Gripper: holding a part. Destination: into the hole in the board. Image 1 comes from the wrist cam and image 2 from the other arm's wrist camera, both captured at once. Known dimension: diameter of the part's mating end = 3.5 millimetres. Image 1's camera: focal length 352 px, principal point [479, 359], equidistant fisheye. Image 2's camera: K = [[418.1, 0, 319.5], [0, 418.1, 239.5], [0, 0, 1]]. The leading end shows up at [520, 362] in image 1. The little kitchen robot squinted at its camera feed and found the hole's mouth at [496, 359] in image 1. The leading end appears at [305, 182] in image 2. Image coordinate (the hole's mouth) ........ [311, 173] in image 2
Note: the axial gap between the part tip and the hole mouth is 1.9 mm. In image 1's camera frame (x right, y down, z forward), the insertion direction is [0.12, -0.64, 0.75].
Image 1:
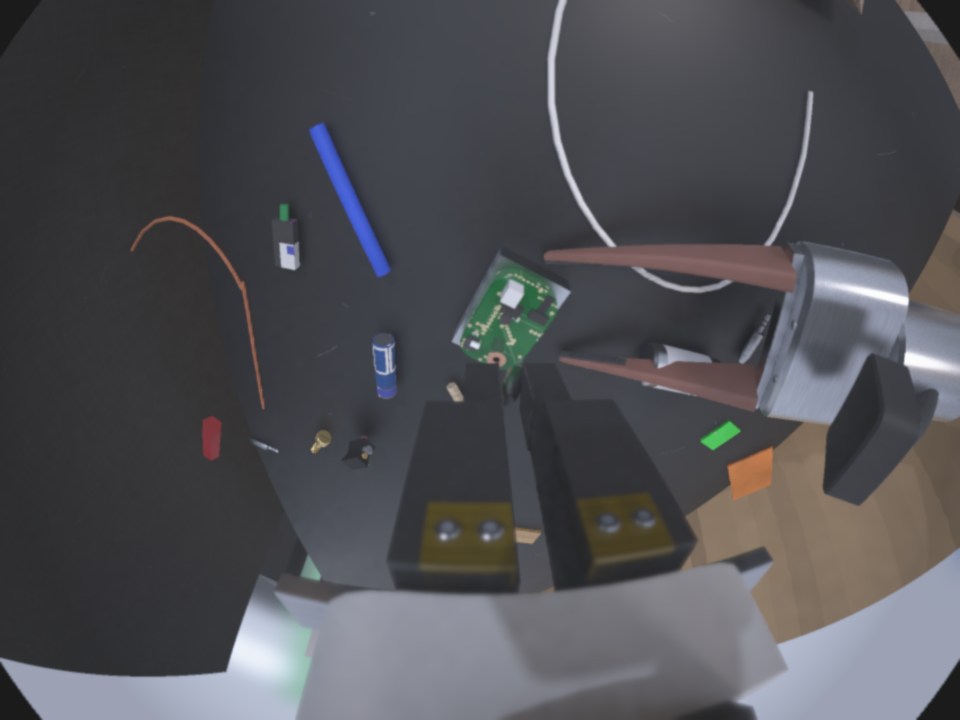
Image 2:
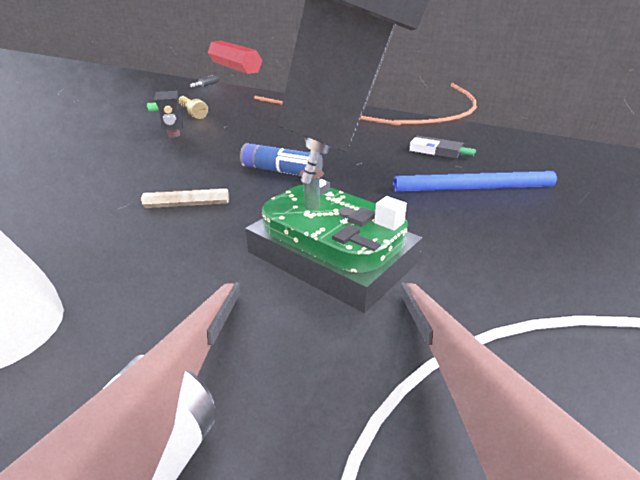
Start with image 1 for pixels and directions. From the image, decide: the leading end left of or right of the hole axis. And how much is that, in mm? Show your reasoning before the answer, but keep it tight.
Leading end at [520, 362], hole at [496, 359]
Gap along the axis ≈ 1.9 mm
Pushed straight in, it lands at [520, 360]
Its miss has a component of 24.0 px right
Scale that way ≈ 1.95 px/mm
Offset = 24.0 / 1.95 = 12.3 mm
Final answer: right, 12.3 mm

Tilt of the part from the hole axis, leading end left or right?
right

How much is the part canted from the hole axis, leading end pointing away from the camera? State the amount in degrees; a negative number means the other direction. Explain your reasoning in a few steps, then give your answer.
If it were straight, the part would be seen about 41° from end-on
It's seen about 24° from end-on
Its rear end leans 41 - 24 = 17° towards the camera, so its leading end points away from the camera
Final answer: 17
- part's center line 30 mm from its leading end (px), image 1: [510, 389]
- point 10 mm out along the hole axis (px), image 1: [494, 372]
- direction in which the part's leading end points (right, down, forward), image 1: [0.24, -0.37, 0.89]
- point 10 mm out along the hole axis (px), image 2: [311, 149]
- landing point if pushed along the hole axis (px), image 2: [305, 186]

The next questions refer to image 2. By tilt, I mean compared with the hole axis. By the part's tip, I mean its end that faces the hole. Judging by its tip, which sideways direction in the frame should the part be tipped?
Right
